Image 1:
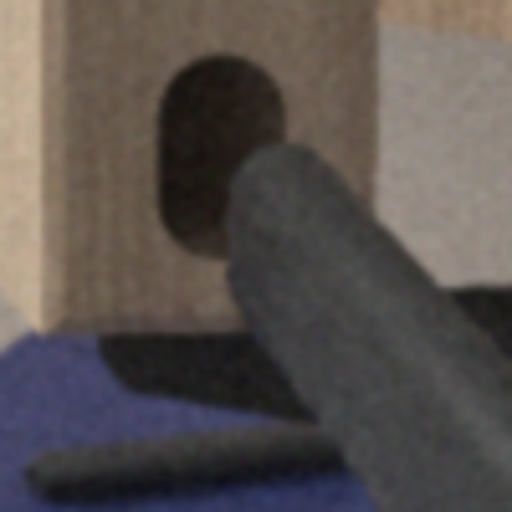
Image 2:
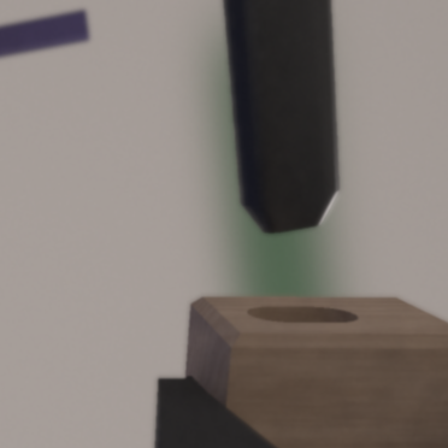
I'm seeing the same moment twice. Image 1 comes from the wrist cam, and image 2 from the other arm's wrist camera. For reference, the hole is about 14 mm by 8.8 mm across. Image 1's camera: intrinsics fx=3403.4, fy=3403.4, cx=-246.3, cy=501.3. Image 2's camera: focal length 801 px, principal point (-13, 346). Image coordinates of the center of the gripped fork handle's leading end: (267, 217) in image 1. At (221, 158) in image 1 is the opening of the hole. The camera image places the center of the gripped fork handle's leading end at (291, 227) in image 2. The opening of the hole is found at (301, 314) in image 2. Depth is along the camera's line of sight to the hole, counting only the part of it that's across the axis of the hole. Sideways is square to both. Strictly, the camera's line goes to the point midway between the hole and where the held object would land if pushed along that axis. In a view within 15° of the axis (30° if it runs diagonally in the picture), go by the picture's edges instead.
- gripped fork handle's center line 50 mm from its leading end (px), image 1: (484, 487)
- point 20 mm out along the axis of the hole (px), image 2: (319, 158)
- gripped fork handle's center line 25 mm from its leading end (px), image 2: (277, 17)
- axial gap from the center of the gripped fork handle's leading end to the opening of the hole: 11.5 mm
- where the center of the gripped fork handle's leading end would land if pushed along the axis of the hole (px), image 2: (282, 316)
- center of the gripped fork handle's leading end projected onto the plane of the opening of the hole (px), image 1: (236, 201)
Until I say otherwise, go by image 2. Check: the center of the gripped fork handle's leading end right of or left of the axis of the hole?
left
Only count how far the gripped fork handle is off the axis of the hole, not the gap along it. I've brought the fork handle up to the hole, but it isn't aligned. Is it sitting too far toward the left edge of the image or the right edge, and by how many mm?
The left edge, 2.4 mm
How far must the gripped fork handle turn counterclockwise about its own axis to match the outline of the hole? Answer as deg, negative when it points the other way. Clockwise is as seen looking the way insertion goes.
0
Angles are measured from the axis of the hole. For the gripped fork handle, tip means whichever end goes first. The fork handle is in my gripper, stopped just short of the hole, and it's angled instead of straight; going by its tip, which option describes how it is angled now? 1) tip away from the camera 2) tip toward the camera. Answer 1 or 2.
1
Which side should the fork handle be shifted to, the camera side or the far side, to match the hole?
The far side, 2.0 mm.
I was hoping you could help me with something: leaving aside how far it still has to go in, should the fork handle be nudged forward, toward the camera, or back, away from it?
back
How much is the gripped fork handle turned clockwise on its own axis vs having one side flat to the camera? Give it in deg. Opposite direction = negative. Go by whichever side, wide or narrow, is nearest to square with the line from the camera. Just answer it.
-18
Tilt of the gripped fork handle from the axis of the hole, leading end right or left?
right
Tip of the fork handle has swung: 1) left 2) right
2
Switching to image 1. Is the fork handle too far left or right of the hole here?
right
